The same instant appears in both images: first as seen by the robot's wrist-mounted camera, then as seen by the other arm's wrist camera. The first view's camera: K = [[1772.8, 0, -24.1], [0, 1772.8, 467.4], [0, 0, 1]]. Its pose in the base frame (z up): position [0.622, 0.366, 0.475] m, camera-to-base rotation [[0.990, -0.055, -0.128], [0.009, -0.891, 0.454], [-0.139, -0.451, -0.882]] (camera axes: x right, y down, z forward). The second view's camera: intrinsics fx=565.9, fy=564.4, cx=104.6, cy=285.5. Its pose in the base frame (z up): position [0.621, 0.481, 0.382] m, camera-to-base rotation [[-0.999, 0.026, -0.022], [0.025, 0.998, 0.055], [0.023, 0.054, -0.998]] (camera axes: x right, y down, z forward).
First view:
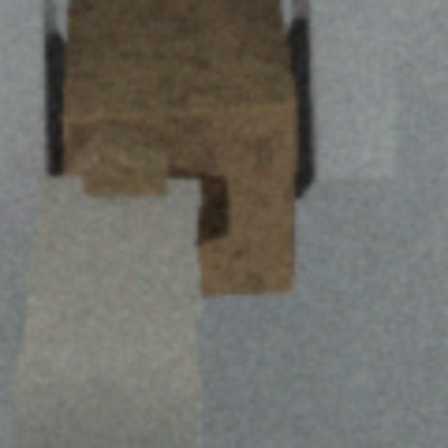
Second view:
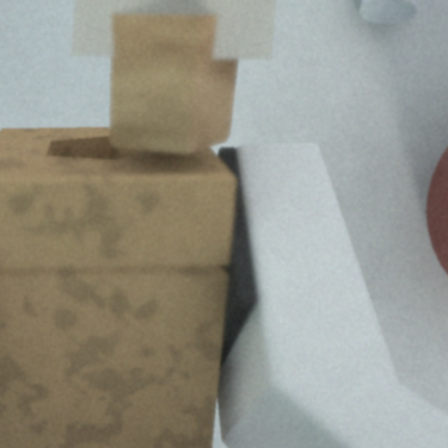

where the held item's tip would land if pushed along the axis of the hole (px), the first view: [120, 161]
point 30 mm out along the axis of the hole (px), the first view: [190, 391]
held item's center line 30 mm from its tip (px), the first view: [109, 352]
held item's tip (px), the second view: [163, 140]
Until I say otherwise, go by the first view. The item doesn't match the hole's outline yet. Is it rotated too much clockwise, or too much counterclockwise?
It's rotated too much clockwise.
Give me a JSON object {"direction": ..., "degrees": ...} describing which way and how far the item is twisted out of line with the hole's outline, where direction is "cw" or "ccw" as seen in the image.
{"direction": "cw", "degrees": 4}
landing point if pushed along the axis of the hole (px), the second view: [163, 160]
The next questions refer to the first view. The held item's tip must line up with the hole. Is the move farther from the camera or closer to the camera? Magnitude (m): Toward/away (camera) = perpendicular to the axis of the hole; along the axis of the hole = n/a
farther, 0.0058 m
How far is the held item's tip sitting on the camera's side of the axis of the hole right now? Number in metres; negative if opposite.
0.0058
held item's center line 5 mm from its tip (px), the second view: [167, 79]
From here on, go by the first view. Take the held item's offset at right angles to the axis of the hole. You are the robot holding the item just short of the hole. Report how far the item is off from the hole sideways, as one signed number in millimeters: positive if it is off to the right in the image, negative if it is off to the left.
-6.0 mm
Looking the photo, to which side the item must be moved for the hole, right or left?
Right
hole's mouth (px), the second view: [96, 147]
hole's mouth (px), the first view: [181, 209]
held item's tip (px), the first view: [120, 171]
